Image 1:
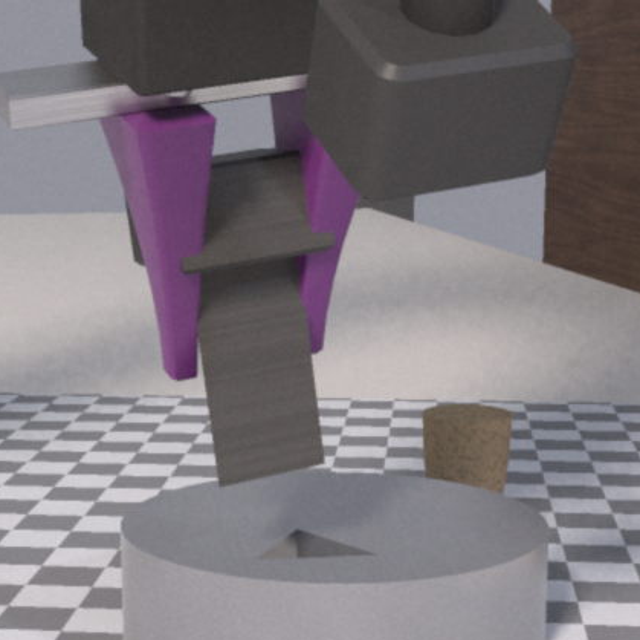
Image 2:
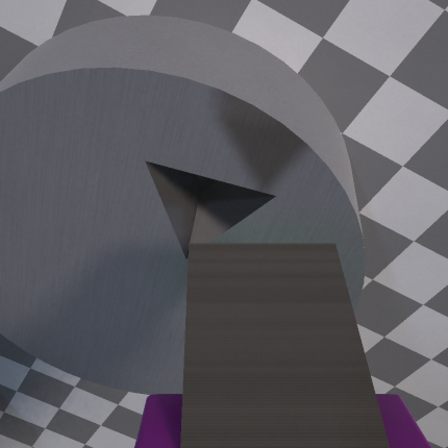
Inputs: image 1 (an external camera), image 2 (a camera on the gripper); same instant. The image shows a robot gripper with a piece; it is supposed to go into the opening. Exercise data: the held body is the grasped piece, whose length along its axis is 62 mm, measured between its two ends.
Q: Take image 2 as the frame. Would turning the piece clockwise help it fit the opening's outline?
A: Yes.
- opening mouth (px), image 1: [309, 547]

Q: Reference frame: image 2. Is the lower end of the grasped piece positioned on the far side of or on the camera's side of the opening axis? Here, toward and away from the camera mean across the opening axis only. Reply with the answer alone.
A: camera's side
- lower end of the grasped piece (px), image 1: [260, 469]
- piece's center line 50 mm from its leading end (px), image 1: [227, 222]
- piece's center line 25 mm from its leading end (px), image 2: [275, 426]
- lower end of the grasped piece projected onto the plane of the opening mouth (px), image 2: [263, 201]

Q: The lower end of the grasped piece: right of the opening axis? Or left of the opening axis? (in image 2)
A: right

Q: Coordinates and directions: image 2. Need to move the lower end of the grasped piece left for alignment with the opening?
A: yes
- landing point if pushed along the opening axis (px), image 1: [260, 556]
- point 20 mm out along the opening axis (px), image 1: [309, 453]

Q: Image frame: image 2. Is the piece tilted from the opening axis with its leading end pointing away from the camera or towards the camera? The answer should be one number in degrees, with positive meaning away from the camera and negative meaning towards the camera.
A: -1
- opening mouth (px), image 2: [202, 207]
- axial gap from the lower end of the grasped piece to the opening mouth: 18 mm
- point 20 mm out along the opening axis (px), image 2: [186, 285]
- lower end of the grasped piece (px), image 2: [259, 272]

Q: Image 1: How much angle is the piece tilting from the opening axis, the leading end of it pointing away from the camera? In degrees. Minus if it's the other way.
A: 1

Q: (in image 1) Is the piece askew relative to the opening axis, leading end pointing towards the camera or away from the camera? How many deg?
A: away, 1°

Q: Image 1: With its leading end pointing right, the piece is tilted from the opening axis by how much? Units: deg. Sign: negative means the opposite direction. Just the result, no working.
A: 7

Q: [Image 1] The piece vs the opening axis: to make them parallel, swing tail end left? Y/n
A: no
